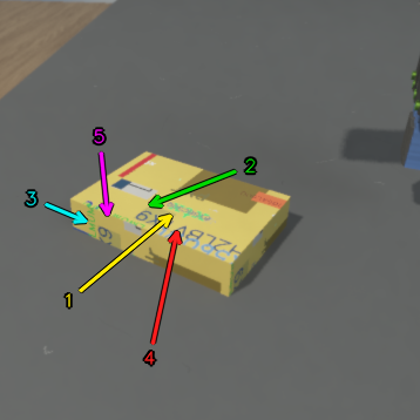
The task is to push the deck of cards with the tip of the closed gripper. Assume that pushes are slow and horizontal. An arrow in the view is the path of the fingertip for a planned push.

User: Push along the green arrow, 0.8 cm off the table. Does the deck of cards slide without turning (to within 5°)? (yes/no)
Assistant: no
